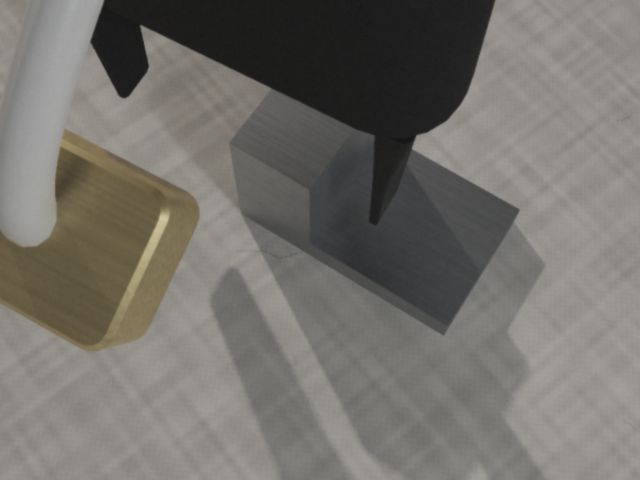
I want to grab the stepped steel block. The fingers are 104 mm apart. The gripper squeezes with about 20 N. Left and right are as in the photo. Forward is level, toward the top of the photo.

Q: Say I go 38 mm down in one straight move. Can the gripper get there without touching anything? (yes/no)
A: no
